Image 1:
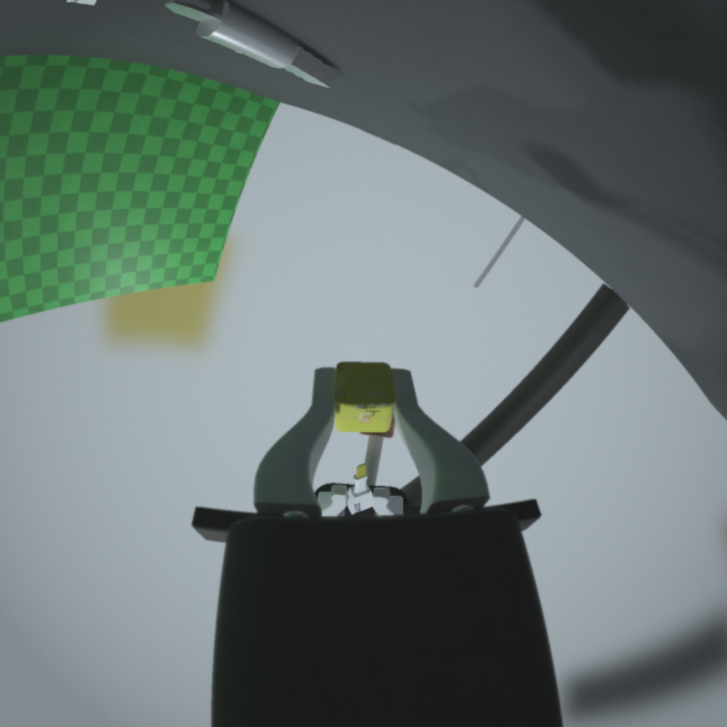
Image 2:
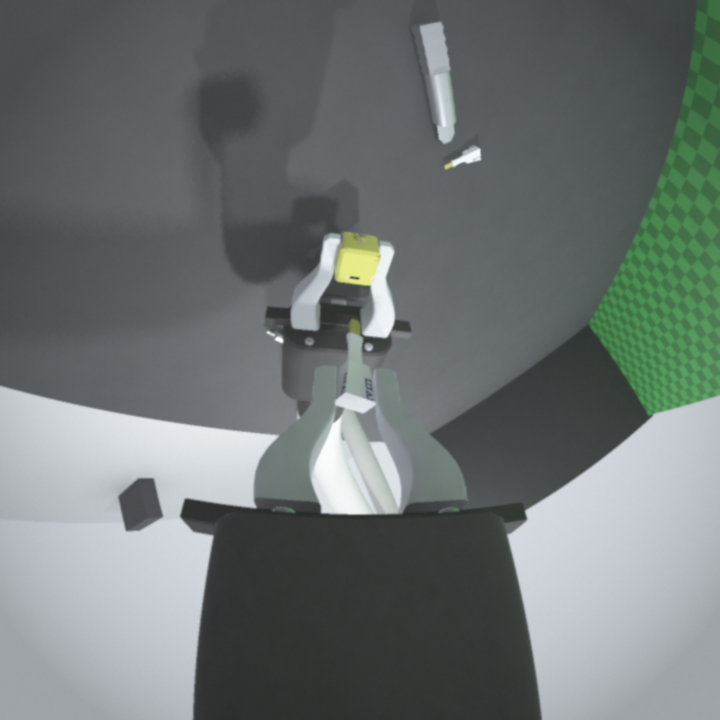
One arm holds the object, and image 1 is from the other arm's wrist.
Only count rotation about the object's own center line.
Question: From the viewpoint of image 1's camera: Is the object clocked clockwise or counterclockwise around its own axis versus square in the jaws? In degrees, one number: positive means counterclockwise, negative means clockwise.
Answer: +27

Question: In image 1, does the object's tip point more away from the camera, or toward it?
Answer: Toward

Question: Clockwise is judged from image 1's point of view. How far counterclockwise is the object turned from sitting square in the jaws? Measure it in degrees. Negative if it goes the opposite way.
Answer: +27
